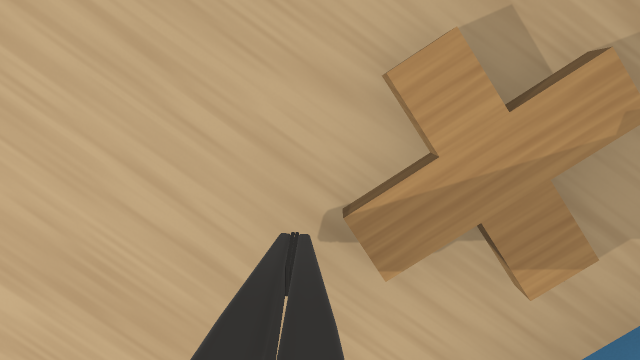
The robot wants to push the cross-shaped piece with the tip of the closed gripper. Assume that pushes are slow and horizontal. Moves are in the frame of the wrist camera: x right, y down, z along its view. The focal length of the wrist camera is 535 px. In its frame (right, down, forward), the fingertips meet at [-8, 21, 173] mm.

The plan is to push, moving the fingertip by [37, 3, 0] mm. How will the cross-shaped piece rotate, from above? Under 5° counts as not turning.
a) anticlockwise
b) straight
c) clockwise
a

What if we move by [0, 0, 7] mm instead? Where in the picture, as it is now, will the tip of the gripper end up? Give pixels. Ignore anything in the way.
[295, 242]

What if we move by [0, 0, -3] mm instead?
[294, 246]
